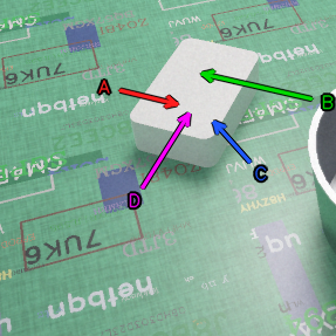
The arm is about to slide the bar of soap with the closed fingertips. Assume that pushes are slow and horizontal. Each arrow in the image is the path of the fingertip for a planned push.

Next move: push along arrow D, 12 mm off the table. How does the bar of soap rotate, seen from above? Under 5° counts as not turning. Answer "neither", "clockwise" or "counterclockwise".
neither
